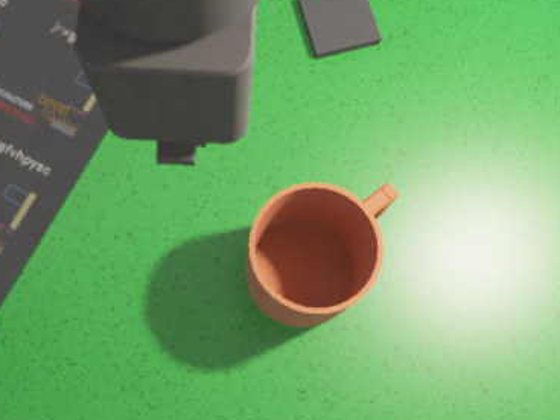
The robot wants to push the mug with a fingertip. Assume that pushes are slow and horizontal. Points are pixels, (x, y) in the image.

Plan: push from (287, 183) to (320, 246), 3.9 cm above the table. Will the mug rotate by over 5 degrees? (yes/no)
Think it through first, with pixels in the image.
In the image, it goes mostly down.
The center of mass is at (313, 256).
The push's line passes right of the center of mass.
Pushing down, right of the center of mass, turns it clockwise.
Answer: yes
